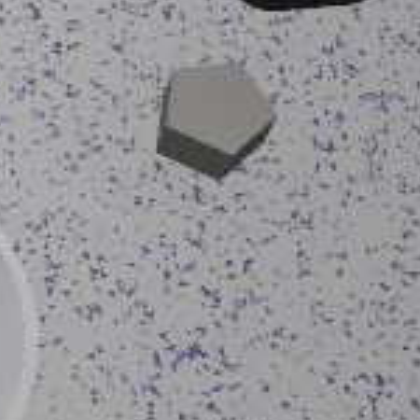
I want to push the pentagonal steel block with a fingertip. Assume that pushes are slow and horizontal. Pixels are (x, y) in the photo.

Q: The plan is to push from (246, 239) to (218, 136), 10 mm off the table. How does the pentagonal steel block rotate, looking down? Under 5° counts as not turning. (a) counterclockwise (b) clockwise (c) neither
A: c
